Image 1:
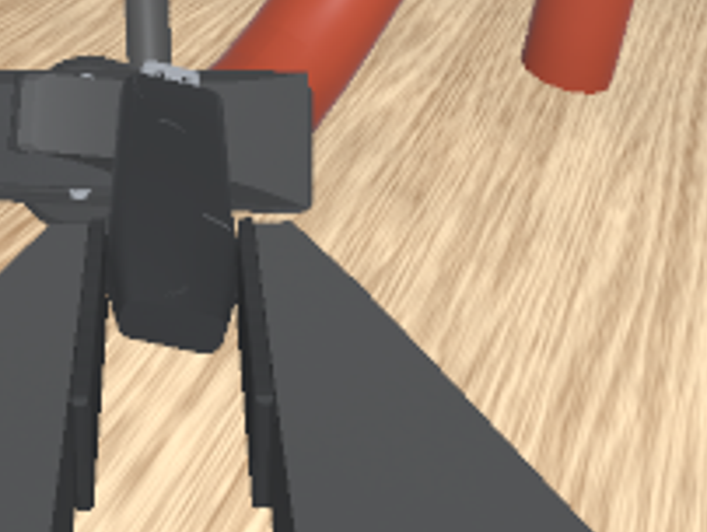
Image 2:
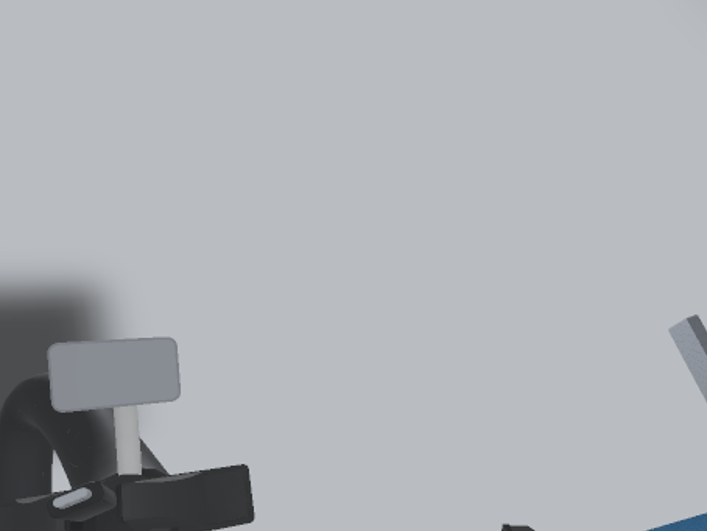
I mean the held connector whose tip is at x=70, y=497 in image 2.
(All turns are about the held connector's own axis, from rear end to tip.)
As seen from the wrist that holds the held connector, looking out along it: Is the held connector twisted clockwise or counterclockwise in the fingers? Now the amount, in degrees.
16 degrees clockwise
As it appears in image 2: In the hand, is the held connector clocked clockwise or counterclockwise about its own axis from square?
counterclockwise
